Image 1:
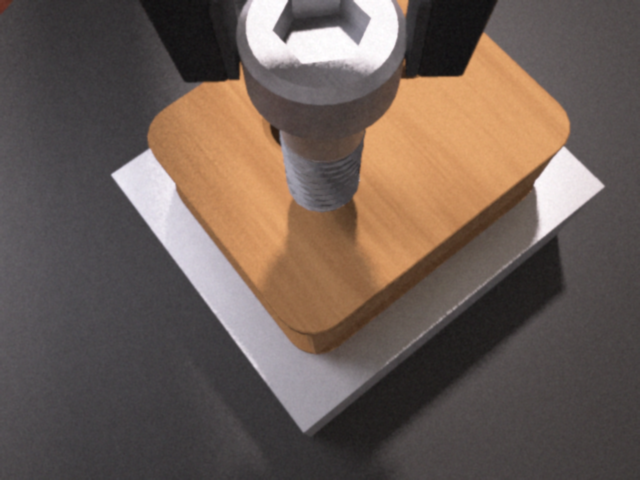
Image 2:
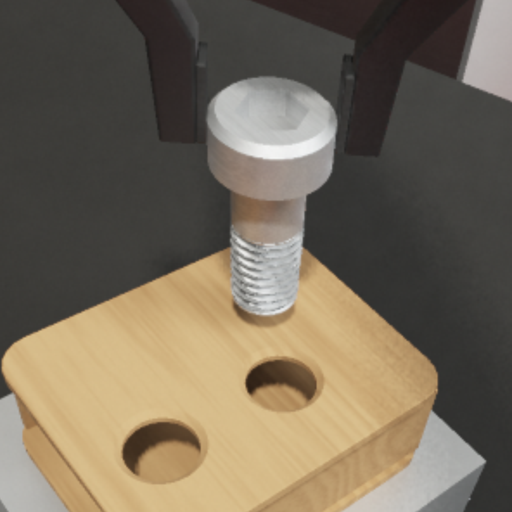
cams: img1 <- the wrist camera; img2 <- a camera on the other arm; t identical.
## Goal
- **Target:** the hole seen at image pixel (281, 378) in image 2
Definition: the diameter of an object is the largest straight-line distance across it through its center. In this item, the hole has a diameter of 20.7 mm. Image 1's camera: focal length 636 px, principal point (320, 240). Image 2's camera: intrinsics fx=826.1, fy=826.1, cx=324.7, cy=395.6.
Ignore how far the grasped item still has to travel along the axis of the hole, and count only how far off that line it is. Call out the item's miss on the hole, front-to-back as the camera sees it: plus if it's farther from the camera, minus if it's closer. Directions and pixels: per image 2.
+23.7 mm

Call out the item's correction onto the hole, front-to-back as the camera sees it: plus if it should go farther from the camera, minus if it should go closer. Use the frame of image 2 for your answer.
-23.7 mm

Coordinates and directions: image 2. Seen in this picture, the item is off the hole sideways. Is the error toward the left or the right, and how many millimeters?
Toward the left, 7.1 mm

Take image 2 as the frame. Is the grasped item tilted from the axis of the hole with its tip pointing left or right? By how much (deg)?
right, 1°

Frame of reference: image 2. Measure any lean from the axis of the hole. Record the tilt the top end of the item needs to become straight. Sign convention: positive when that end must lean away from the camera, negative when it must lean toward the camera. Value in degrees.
3°

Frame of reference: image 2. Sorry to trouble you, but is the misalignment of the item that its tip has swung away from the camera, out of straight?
Yes

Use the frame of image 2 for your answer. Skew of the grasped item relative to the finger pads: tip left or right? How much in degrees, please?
right, 1°
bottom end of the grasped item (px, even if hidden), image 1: (322, 180)
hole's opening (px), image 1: (303, 119)
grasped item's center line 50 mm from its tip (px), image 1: (322, 65)
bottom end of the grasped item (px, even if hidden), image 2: (264, 292)
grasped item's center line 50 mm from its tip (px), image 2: (270, 151)
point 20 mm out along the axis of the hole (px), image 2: (286, 330)
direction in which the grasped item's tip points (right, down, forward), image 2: [-0.09, 0.59, 0.80]
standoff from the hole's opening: 10.3 mm
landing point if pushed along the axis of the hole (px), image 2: (262, 317)
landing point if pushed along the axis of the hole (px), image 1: (323, 194)
